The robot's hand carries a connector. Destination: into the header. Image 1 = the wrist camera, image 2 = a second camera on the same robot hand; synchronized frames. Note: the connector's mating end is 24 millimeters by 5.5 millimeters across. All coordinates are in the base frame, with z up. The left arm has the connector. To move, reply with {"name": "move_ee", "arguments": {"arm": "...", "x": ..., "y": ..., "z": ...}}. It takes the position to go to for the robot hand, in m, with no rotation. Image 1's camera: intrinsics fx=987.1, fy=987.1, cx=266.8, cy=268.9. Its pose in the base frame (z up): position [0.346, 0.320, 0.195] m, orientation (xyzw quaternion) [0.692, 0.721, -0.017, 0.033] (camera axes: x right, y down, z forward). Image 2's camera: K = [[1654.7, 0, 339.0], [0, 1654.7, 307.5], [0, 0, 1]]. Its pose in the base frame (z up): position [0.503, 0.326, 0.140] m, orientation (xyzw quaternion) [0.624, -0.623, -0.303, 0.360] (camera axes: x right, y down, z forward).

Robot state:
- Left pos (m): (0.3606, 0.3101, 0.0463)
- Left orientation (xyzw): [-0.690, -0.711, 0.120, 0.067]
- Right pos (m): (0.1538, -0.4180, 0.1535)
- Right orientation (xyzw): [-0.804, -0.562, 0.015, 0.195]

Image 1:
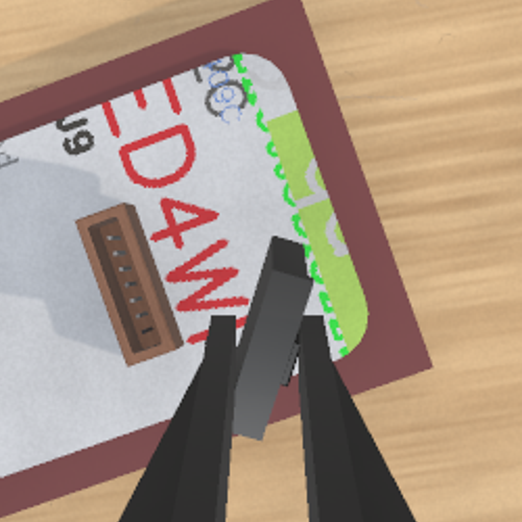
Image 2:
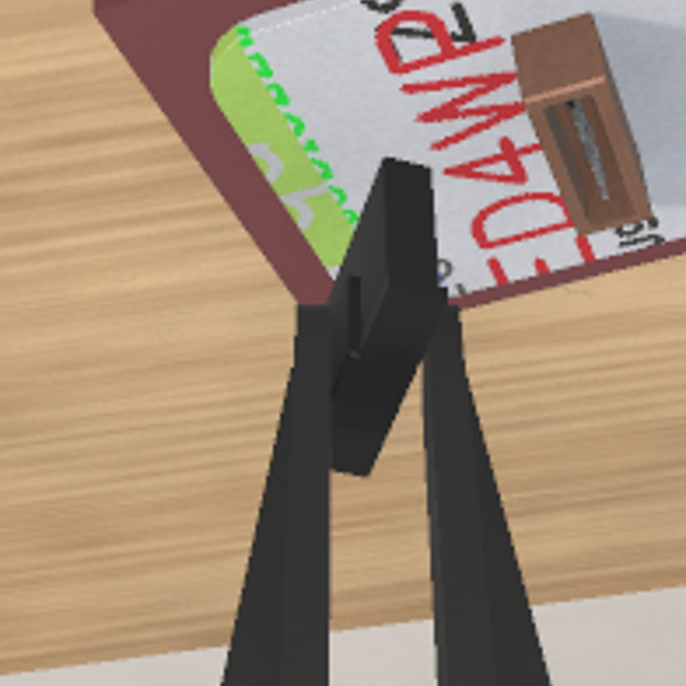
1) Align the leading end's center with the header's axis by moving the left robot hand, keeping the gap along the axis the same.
{"name": "move_ee", "arguments": {"arm": "left", "x": 0.3586, "y": 0.2837, "z": 0.0463}}
